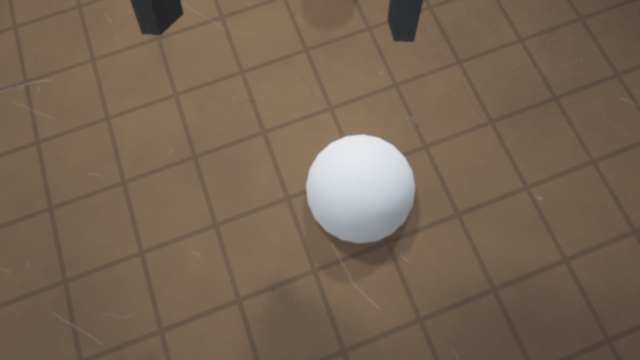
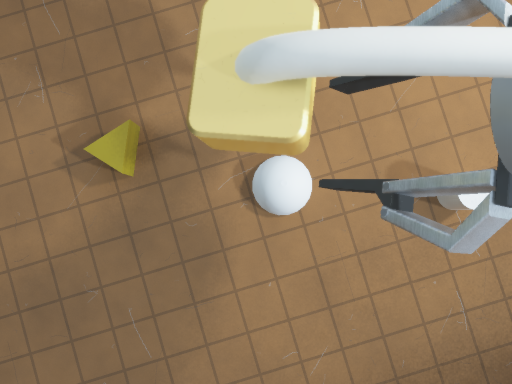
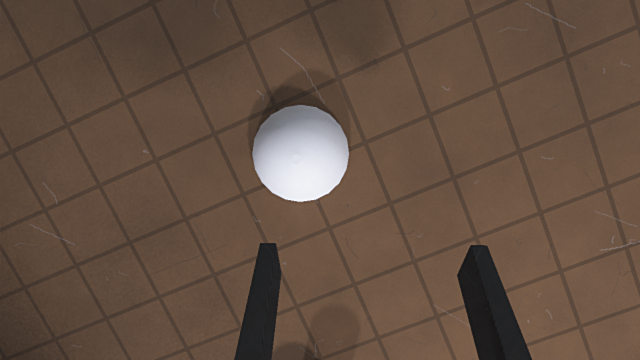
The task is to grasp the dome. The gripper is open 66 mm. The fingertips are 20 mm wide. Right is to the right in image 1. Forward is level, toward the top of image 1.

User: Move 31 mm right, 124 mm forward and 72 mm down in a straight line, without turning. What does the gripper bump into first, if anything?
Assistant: Nothing
